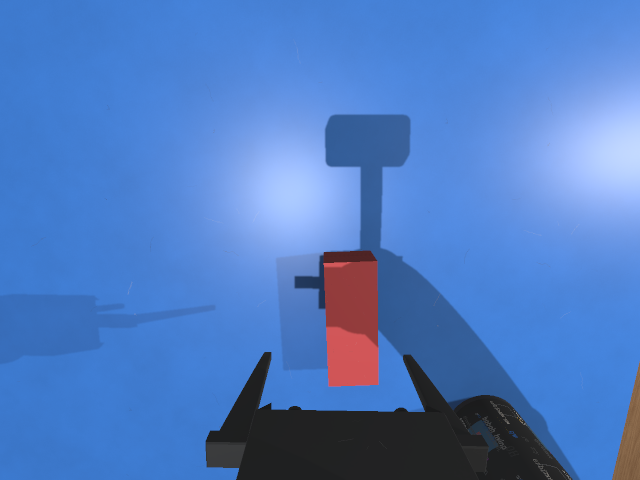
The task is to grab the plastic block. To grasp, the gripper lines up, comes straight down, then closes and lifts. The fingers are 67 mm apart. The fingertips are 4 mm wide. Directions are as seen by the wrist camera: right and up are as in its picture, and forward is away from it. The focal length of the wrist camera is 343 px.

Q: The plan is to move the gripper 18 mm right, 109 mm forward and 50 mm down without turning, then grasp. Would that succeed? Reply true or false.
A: true

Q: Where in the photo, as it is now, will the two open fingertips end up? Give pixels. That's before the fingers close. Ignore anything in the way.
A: (311, 370) and (392, 372)

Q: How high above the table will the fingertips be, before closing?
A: 18 mm

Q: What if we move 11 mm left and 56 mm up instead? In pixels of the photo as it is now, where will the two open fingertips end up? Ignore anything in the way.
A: (249, 244) and (380, 246)

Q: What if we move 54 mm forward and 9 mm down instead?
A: (283, 341) and (383, 343)
